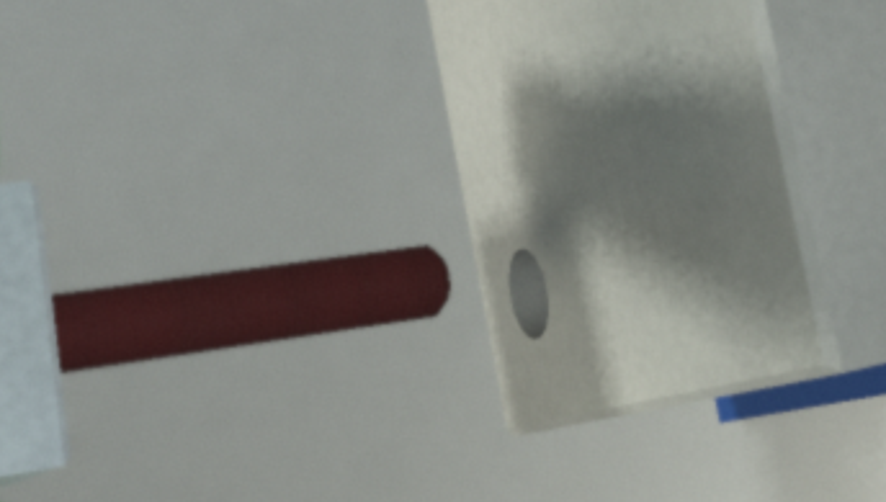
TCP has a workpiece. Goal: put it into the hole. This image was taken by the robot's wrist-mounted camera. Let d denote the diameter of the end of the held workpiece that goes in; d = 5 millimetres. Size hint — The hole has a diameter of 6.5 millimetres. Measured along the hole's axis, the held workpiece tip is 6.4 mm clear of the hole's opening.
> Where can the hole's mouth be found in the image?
(528, 294)
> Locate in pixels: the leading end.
(440, 279)
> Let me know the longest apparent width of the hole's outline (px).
91
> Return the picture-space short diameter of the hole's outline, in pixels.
37
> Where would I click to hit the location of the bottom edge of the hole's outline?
(535, 339)
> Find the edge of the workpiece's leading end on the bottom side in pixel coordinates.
(443, 303)
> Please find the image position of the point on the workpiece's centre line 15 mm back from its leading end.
(222, 310)
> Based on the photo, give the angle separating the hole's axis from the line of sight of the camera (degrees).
66
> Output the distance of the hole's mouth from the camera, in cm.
16.2 cm
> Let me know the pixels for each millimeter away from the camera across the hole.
5.7
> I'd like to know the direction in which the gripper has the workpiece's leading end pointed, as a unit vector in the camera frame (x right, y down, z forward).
[0.82, -0.05, 0.57]
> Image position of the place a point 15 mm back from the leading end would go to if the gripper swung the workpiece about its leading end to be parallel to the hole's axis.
(224, 319)
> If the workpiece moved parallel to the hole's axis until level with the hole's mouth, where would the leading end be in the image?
(525, 263)
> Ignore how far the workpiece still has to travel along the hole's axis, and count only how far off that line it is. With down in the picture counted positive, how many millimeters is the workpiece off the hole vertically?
-2.1 mm
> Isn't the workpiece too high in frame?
Yes
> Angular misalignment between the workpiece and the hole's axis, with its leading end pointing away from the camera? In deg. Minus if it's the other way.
-1
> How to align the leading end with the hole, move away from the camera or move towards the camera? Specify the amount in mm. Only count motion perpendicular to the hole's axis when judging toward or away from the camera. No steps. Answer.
0.4 mm away
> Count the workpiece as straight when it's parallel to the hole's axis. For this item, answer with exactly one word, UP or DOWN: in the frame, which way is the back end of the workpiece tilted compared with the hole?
UP
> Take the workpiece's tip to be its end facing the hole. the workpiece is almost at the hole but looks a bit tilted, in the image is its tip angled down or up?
its tip is angled down.
